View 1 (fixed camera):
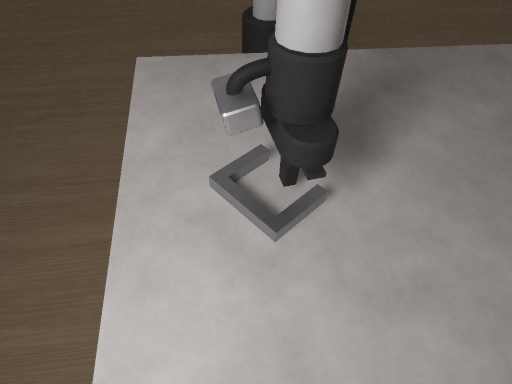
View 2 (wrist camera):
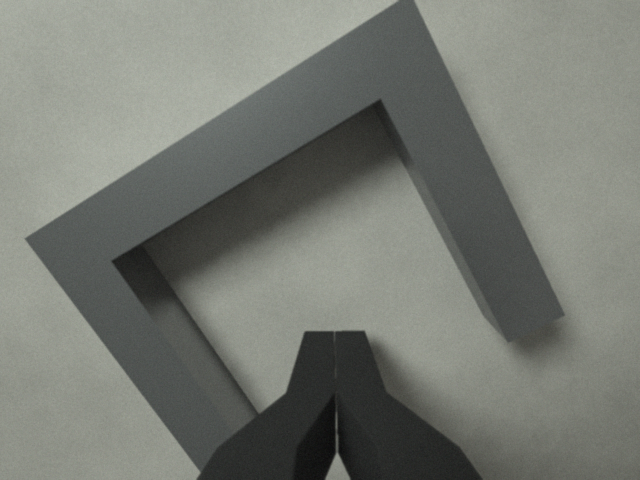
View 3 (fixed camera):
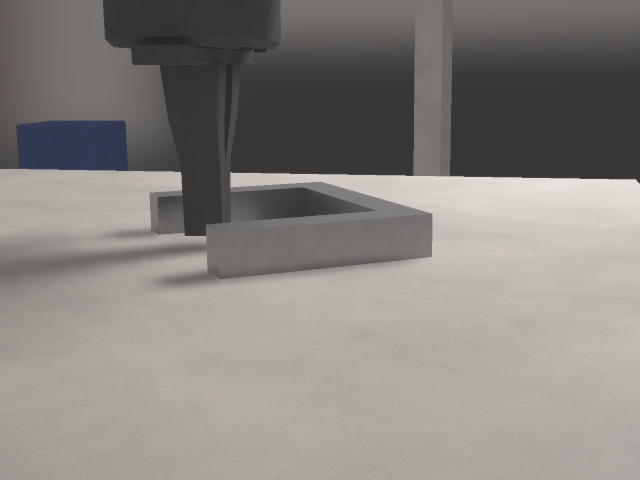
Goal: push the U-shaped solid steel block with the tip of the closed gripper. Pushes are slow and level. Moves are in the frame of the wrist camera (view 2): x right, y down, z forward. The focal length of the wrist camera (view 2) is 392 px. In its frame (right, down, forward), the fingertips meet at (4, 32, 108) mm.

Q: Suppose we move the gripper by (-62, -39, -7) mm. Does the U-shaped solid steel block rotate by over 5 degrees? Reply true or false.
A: true
